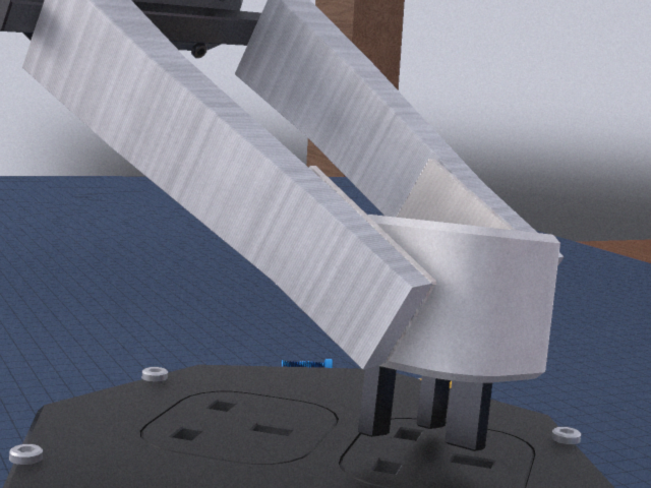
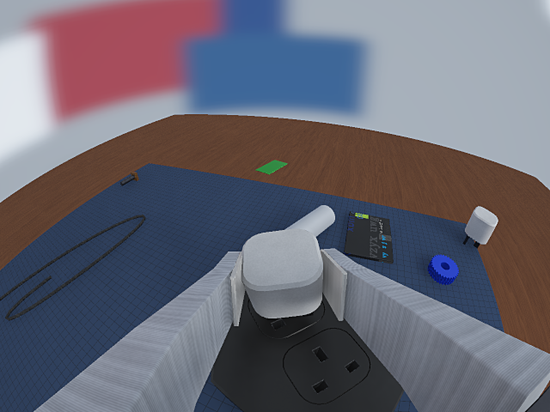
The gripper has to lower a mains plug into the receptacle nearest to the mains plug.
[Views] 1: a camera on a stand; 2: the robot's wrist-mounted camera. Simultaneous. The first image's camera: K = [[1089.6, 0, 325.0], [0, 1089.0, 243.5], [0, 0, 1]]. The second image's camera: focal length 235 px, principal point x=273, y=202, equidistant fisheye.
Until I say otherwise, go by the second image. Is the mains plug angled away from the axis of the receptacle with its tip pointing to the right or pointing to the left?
Right
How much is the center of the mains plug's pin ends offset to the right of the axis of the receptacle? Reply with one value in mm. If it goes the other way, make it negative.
1.5
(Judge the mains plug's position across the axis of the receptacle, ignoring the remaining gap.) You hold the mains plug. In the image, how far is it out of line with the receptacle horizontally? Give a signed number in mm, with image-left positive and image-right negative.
-1.5 mm
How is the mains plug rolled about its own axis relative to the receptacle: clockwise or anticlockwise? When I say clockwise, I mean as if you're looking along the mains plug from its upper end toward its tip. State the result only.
Clockwise
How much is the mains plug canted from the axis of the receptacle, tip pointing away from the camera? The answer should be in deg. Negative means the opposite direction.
5
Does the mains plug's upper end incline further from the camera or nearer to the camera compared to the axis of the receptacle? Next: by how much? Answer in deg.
Nearer, 5°
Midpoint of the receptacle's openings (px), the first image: x=439, y=455
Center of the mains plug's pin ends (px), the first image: x=436, y=439
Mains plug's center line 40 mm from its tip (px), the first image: x=456, y=262
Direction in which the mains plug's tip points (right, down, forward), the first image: [-0.11, 0.99, 0.03]
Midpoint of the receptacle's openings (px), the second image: x=286, y=306
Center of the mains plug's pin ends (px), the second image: x=288, y=303
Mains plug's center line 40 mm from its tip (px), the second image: x=281, y=265
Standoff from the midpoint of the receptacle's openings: 4.1 mm
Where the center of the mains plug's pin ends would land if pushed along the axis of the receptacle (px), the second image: x=288, y=306
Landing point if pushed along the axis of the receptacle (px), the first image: x=435, y=457
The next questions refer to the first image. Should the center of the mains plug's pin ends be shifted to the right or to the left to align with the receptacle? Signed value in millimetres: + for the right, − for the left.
0.9
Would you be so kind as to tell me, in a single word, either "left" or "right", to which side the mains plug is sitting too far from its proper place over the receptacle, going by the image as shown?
left
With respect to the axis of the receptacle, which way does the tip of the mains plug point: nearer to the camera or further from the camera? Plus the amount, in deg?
Nearer, 9°
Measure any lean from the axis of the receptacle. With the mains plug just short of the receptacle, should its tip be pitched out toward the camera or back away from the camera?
Back away from the camera
